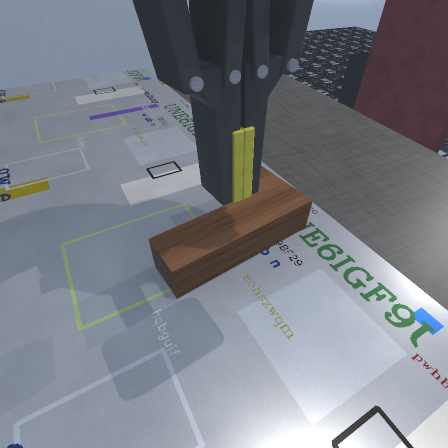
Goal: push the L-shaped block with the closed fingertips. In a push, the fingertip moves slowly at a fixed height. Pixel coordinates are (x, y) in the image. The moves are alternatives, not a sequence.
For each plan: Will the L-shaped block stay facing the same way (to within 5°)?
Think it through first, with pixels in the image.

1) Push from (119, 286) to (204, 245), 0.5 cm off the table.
Center of mass: (240, 220)
Looking along the push, its line passes 0.1 cm left of the center of mass.
That leaves almost no lever to turn it.
Answer: Yes

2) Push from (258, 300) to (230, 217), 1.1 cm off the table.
Center of mass: (240, 220)
Looking along the push, its line passes 0.5 cm left of the center of mass.
Pushing on the left turns it clockwise.
Answer: No

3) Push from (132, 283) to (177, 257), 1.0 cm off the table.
Center of mass: (240, 220)
The line of the push goes through the center of mass.
That leaves almost no lever to turn it.
Answer: Yes
